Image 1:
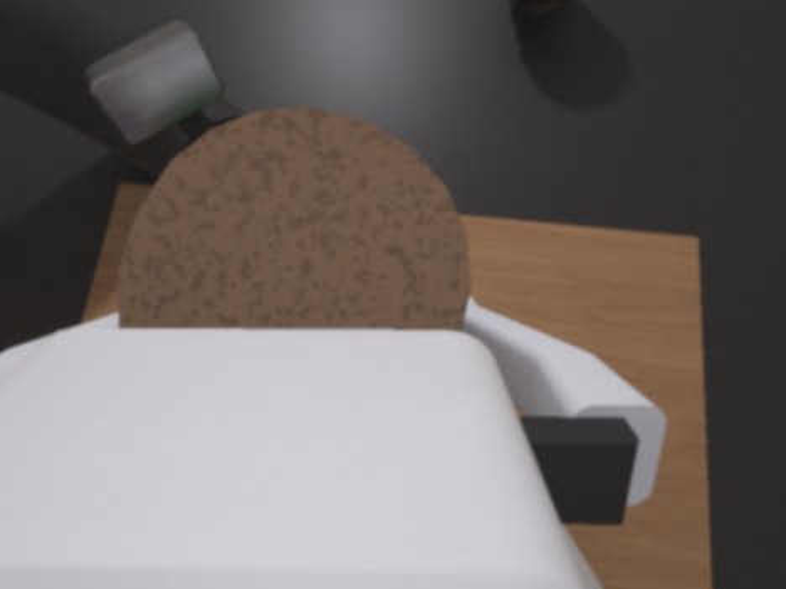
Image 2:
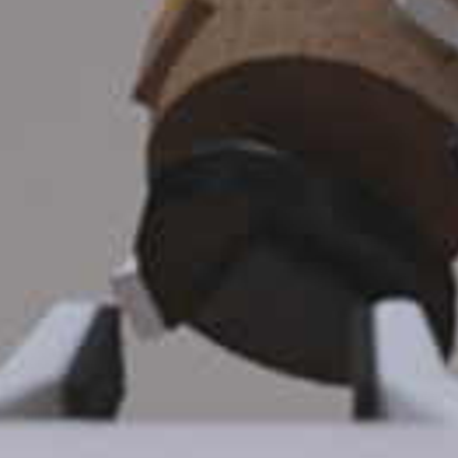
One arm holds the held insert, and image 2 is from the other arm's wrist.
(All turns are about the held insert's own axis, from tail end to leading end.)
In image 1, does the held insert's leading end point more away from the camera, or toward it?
Away

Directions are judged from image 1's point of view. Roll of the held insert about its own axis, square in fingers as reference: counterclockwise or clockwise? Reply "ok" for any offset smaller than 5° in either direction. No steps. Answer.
Clockwise

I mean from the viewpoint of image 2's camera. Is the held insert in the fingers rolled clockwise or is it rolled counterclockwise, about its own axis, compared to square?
Counterclockwise
